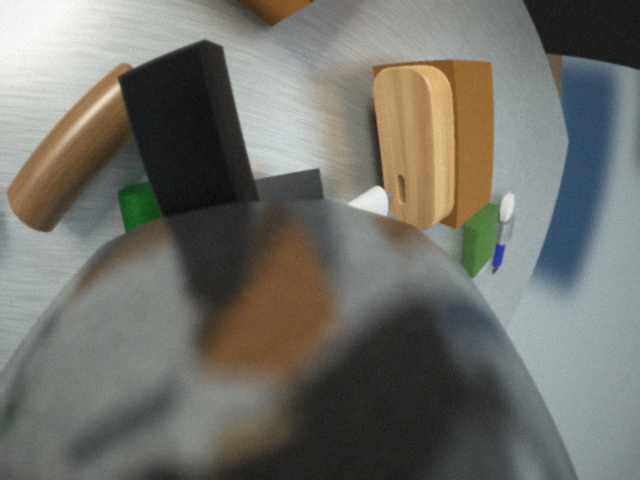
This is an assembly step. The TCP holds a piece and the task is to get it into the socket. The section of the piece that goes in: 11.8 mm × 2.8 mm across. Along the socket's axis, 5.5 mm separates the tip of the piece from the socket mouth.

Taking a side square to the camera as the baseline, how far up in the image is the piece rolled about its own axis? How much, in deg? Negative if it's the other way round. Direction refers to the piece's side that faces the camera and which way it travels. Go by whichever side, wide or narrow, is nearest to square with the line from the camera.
32
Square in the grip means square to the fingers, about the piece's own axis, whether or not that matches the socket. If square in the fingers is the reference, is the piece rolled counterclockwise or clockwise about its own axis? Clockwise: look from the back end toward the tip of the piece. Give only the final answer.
Clockwise
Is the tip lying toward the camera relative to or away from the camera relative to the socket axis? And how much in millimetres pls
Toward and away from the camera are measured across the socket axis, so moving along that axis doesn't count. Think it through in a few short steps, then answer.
Tip at (388, 201), socket at (401, 189)
Gap along the axis ≈ 5.5 mm
Pushed straight in, it lands at (397, 196)
Its miss has a component of 6.5 px away from the camera
Scale that way ≈ 1.59 px/mm
Offset = 6.5 / 1.59 = 4.1 mm
So: Away, 4.1 mm
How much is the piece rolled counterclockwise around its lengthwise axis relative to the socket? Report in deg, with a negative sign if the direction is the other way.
-27
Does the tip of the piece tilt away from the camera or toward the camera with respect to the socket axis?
Toward
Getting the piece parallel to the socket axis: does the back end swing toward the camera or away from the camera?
Toward
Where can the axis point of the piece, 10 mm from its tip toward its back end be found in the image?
(369, 208)
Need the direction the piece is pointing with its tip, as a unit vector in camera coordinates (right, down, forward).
[0.89, -0.36, 0.30]
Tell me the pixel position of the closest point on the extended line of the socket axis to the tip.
(392, 194)
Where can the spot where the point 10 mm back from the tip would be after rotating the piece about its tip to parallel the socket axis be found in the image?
(371, 210)
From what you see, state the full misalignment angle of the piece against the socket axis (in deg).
8°
